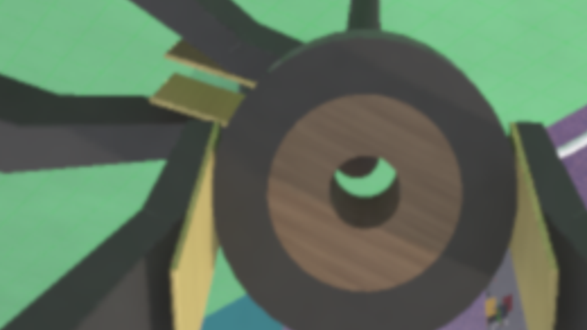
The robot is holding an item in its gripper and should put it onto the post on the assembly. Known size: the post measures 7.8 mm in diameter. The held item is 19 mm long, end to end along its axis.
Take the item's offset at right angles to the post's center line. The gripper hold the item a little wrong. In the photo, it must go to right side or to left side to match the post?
Left side
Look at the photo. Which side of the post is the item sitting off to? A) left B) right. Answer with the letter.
B
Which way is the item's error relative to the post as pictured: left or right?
Right
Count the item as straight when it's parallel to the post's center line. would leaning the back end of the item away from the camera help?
yes
